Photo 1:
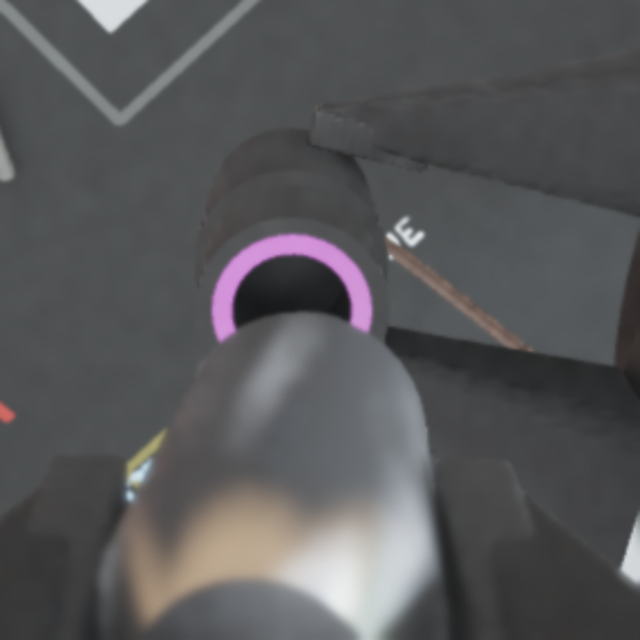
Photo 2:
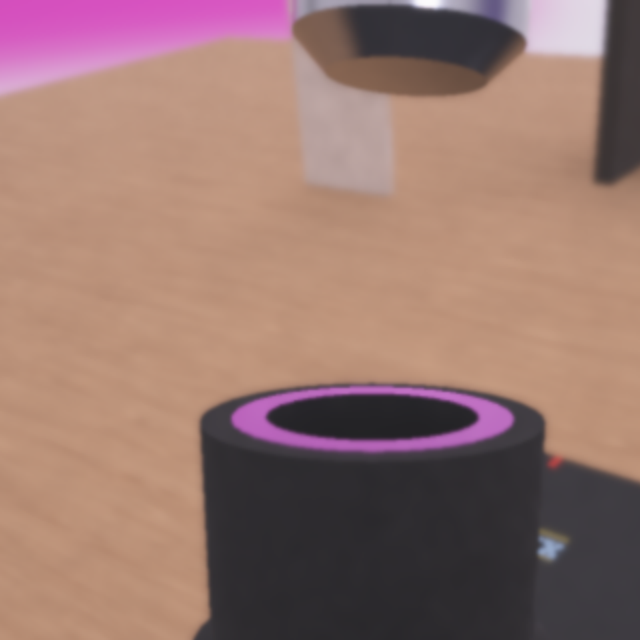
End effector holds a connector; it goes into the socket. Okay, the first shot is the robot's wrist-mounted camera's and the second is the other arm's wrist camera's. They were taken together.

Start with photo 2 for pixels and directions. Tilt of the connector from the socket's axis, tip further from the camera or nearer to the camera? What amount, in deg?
Nearer, 6°
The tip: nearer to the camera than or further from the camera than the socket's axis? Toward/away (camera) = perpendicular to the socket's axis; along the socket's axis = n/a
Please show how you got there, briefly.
Photo 2: tip at (405, 78), socket at (372, 415)
Photo 1: tip at (312, 374), socket at (291, 311)
Let g be the gap along the axis, d the offset away from photo 2's camera, and s the offset to the right in photo 2
s ≈ 1.9 mm
In photo 2 it looks 19.7 mm out along the axis: 0.97 g + 0.22 d = 19.7
In photo 1 it looks 1.9 mm across the axis (right is positive): -0.97 d + 0.24 s = 1.9
Solving: g = 20.6 mm, d = -1.5 mm
Final answer: Nearer
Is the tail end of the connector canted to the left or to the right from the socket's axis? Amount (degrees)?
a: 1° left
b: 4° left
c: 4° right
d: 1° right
c
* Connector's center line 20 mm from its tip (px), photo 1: (296, 462)
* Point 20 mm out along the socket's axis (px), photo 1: (293, 387)
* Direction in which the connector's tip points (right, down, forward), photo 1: [0.09, -0.09, 0.99]
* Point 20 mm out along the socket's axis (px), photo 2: (373, 91)
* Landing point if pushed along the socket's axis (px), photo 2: (401, 420)
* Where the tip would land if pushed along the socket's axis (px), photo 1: (307, 298)
